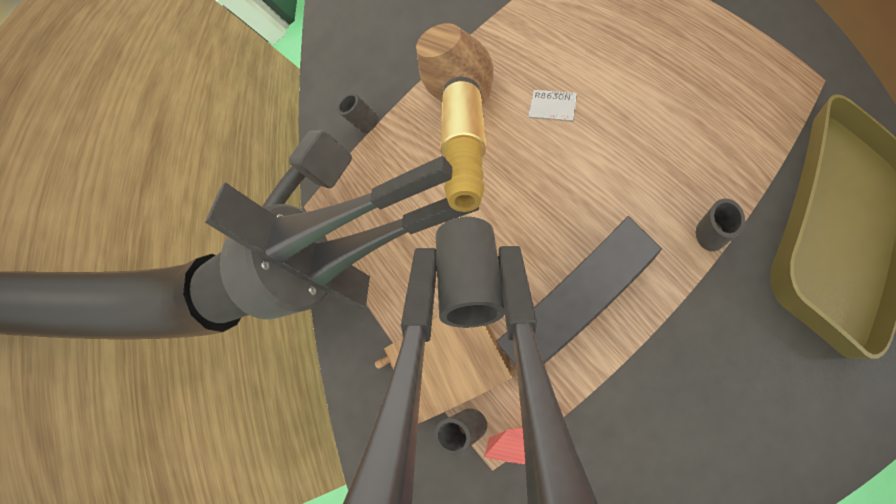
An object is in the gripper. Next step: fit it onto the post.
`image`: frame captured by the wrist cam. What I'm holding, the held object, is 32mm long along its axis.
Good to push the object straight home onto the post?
No. Tilt the object's back end 4° left, pivoting on its leading end. Then guide it straight on.
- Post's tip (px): [464, 201]
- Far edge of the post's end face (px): [464, 211]
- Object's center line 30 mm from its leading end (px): [471, 310]
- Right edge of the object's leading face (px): [493, 232]
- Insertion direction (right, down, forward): [0.01, -0.85, 0.53]
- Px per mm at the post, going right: 2.6
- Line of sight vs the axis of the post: 50°
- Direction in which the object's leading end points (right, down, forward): [-0.05, -0.84, 0.54]
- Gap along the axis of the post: 16 mm
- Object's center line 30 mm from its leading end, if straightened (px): [465, 310]
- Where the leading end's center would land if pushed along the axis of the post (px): [464, 201]
